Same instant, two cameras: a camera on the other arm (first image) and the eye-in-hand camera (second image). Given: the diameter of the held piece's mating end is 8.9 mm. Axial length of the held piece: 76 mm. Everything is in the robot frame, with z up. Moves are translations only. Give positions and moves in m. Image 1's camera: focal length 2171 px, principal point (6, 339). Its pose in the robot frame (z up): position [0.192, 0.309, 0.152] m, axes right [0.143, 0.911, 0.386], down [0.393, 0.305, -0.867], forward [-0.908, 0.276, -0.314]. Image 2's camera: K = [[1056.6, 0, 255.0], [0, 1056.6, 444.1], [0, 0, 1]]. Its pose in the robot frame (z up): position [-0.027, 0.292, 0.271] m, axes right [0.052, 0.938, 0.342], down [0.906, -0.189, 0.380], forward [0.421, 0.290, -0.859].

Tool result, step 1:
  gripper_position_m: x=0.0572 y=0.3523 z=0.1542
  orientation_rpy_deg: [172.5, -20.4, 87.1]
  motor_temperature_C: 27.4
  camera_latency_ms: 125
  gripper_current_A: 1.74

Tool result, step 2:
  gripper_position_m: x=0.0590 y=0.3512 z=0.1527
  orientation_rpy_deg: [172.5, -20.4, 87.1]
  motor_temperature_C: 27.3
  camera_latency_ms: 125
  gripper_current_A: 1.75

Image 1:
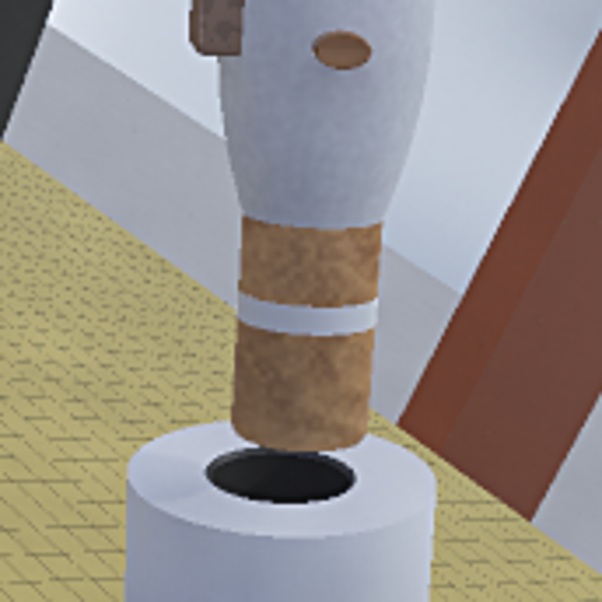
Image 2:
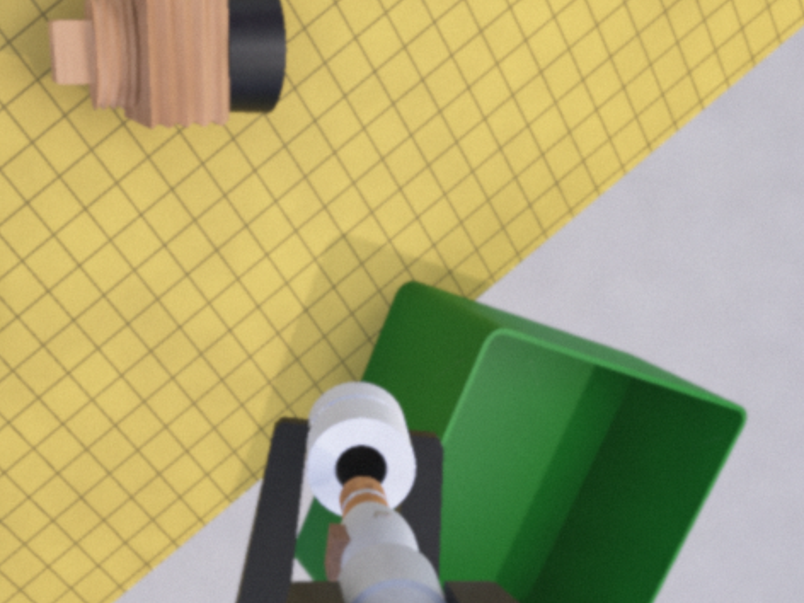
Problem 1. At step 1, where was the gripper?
x=0.0572 y=0.3523 z=0.1542
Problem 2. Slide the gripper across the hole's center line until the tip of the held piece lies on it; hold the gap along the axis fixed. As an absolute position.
x=0.0550 y=0.3514 z=0.1524
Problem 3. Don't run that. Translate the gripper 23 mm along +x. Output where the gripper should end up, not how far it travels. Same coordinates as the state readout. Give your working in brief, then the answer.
Now at x=0.0590 y=0.3512 z=0.1527
Move by x=0.0230 y=0.0000 z=0.0000
x: 0.0590 + 0.0230 = 0.0820
y: 0.3512 + 0.0000 = 0.3512
z: 0.1527 + 0.0000 = 0.1527
Final answer: x=0.0820 y=0.3512 z=0.1527
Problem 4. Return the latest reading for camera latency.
125 ms
